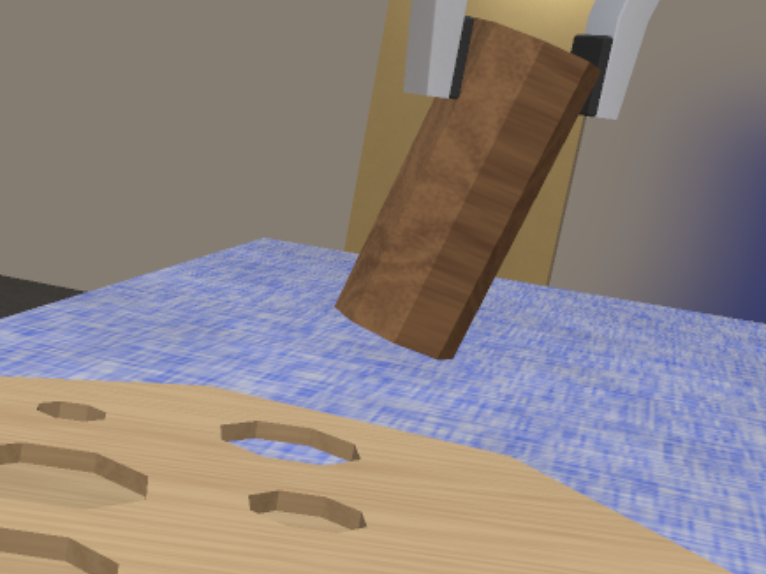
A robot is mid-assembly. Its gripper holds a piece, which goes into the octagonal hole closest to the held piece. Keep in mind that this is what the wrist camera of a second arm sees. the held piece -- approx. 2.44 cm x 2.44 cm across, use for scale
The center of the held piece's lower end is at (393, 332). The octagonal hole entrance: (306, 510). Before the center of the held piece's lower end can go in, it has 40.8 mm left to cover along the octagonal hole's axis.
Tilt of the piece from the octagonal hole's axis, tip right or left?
left
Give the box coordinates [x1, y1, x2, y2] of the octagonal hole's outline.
[248, 491, 366, 532]
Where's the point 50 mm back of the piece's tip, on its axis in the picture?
(507, 102)
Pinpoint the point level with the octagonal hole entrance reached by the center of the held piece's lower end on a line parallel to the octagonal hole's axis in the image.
(357, 518)
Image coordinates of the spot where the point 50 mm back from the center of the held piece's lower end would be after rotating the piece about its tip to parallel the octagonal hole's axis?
(441, 84)
